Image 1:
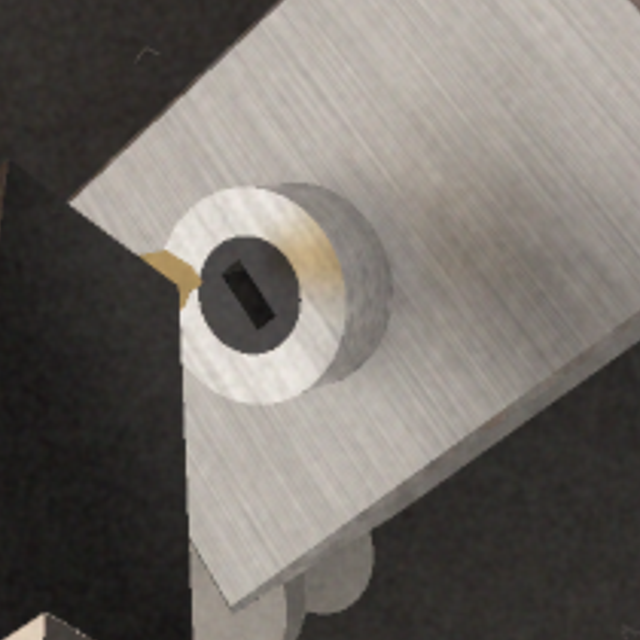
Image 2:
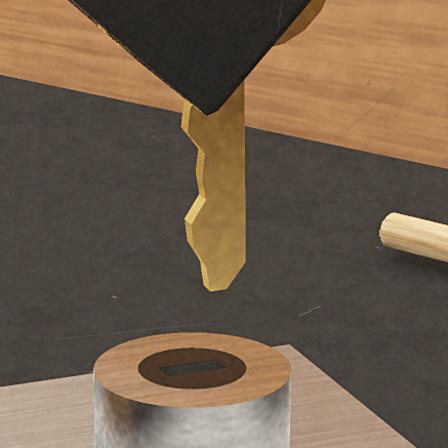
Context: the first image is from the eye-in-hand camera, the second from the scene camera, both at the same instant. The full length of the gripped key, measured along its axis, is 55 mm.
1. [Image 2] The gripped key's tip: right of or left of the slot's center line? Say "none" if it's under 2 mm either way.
Right
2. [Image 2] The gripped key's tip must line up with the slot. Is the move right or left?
Left
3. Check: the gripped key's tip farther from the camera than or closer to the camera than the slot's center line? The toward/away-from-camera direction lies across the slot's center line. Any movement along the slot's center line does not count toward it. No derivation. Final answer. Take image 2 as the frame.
Farther
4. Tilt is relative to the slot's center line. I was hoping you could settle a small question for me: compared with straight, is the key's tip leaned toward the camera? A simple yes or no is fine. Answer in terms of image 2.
No
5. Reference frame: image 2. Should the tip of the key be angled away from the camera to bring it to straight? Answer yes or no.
no
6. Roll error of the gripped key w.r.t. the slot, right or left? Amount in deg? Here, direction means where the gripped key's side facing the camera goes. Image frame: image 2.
3° left
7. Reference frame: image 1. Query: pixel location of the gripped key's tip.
(190, 281)
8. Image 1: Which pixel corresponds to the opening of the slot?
(248, 294)
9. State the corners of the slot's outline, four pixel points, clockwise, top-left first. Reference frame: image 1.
(220, 274), (238, 258), (276, 315), (258, 330)
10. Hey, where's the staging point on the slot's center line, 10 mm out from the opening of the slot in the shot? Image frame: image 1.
(201, 305)
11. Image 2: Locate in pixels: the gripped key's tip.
(215, 286)
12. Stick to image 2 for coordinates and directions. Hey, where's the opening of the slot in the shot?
(192, 368)
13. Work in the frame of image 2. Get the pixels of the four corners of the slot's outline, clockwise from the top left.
(158, 368), (216, 359), (225, 368), (167, 376)
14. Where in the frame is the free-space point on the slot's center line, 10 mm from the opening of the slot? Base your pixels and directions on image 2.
(192, 287)
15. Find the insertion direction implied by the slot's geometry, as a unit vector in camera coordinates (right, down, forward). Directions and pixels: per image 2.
[0.03, 0.93, 0.37]
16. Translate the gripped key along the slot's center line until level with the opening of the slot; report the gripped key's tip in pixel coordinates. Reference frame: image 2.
(214, 365)
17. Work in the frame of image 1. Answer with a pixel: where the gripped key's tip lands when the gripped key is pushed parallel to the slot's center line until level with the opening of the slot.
(236, 272)
